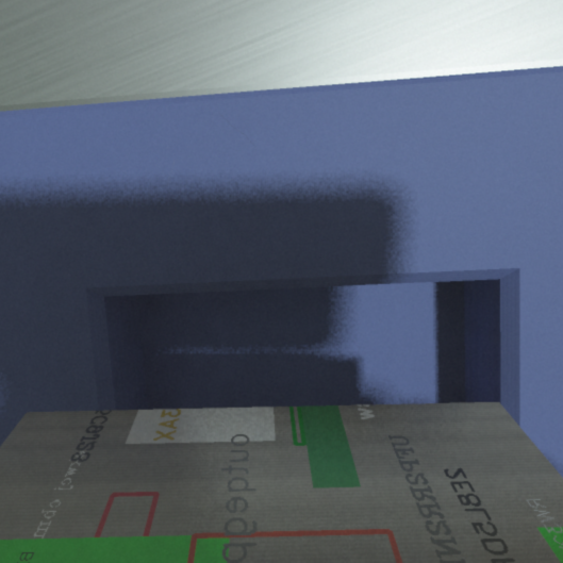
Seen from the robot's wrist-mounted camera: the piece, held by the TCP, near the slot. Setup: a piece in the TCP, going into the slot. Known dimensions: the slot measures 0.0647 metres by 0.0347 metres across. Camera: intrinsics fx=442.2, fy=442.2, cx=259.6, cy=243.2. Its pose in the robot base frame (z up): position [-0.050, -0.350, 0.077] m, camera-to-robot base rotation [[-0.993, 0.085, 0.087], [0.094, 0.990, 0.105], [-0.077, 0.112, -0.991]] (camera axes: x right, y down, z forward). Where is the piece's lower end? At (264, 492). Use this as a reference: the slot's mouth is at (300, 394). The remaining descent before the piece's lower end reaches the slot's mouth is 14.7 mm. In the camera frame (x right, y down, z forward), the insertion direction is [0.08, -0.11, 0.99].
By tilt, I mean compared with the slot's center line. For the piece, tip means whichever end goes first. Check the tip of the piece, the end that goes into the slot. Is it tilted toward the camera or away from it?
Toward the camera

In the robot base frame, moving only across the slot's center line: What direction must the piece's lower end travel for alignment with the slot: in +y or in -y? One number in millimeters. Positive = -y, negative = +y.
6.3

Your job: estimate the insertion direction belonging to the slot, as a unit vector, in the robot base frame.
[0.00, 0.00, -1.00]

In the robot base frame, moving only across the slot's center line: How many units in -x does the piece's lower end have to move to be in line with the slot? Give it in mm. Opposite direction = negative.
5.4

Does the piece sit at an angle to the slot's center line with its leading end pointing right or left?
left

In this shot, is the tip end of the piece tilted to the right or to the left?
It's tilted to the left.

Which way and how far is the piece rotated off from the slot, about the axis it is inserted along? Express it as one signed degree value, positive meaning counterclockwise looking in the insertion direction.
-2.8°

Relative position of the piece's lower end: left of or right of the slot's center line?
left

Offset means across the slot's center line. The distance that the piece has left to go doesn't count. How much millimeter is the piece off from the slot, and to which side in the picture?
4.6 mm to the left

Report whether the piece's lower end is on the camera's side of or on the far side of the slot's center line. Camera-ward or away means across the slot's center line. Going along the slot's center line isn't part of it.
far side

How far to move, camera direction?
7.0 mm toward the camera.
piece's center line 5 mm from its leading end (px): (265, 525)
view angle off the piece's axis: 45.7°
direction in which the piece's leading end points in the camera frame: [-0.01, -0.28, 0.96]
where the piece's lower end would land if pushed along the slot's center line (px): (270, 432)
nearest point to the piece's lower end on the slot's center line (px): (301, 445)
